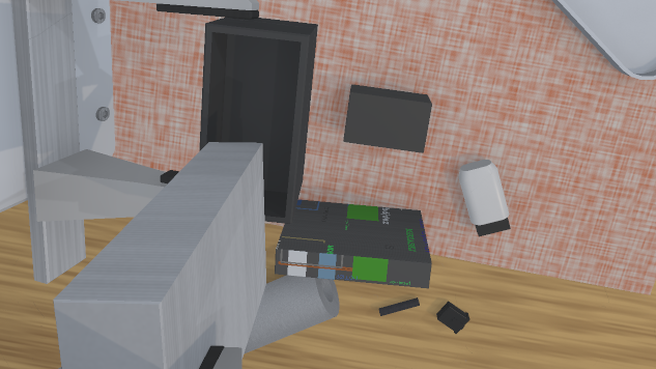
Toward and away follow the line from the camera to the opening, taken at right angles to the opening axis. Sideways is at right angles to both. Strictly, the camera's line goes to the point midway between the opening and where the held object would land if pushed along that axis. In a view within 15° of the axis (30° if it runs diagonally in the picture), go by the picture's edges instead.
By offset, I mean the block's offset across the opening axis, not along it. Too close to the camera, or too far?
Too far.
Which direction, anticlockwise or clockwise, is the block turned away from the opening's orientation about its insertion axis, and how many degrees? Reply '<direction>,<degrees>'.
anticlockwise,6.0
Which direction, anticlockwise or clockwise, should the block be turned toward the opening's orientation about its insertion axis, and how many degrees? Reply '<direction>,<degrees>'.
clockwise,6.0
